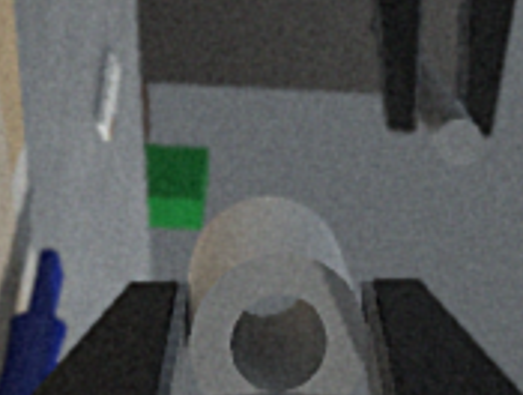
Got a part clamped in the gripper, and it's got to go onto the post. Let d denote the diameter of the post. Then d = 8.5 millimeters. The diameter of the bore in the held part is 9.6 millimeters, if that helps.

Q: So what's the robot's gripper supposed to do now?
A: Tilt the part's back end 4° left, pivoting on its leading end. Shift the part 31.7 mm right and 17.6 mm farther from the camera. Then guide it straight on.
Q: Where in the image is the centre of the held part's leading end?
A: [265, 273]
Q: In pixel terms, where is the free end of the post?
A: [459, 142]
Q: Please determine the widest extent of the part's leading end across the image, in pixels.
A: 157
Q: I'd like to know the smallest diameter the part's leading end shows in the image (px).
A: 150
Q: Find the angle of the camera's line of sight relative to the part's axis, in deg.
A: 23
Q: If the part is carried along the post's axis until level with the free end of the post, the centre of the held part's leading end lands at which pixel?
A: [263, 106]
